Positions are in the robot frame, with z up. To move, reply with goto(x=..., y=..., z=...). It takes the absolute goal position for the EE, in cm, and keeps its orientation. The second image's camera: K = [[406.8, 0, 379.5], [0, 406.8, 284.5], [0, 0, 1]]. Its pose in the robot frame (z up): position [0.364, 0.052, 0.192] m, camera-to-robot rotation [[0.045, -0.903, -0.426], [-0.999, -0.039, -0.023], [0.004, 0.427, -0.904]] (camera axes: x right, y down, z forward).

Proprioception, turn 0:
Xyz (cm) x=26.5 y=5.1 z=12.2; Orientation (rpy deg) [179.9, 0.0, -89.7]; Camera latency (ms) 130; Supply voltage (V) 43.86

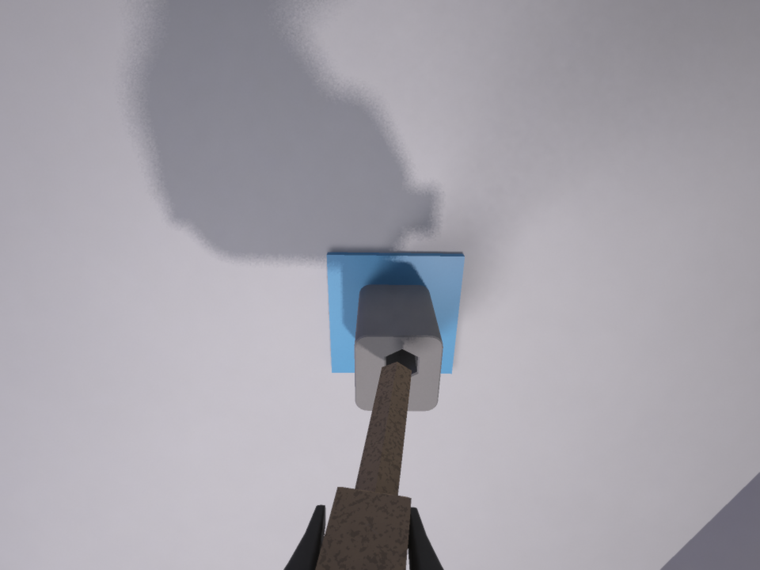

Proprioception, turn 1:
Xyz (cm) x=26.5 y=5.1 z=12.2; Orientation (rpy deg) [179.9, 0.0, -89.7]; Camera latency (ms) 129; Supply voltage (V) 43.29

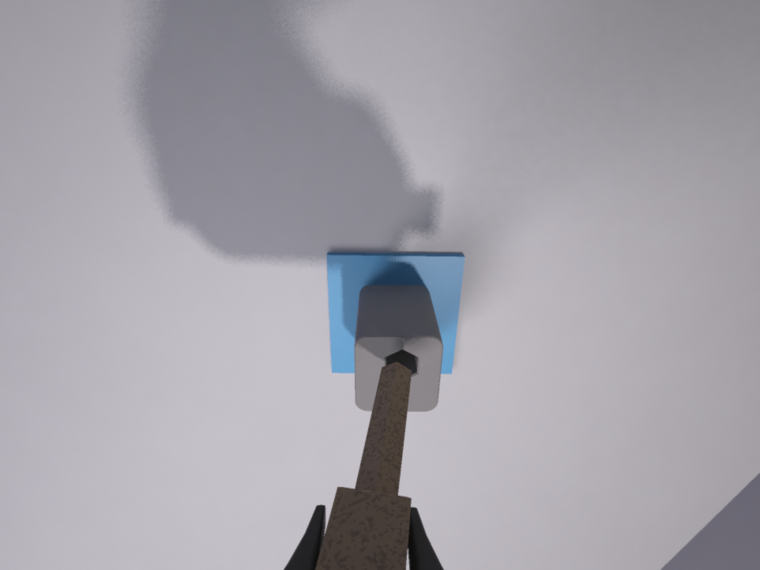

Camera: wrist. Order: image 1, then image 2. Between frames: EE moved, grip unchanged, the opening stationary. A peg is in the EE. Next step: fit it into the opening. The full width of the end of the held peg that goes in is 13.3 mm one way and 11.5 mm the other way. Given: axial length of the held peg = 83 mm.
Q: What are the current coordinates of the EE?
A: x=26.5 y=5.1 z=12.2
